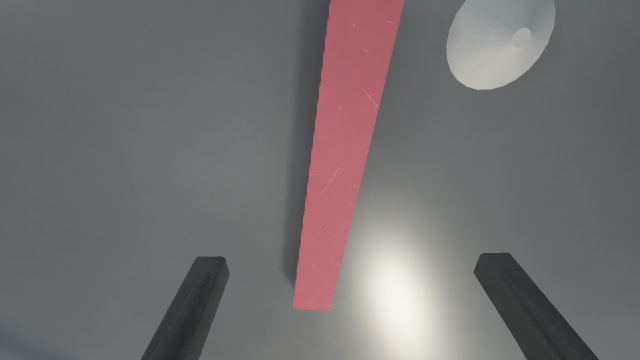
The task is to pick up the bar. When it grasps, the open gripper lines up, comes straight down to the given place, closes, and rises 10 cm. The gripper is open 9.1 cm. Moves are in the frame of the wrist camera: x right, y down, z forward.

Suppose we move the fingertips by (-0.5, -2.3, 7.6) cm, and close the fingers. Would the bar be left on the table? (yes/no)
no

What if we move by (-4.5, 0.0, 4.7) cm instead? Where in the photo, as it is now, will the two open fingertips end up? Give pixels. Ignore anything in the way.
(176, 237) and (342, 235)

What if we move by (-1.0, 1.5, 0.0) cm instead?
(202, 307) and (449, 304)

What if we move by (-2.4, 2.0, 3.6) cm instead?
(205, 281) and (385, 279)

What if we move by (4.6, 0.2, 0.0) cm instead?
(351, 272) and (600, 269)

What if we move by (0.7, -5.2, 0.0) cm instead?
(247, 124) and (495, 120)

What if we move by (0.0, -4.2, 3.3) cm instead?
(251, 159) and (435, 156)

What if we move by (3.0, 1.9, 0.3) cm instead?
(310, 314) and (551, 311)

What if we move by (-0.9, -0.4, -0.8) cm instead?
(191, 263) and (461, 259)
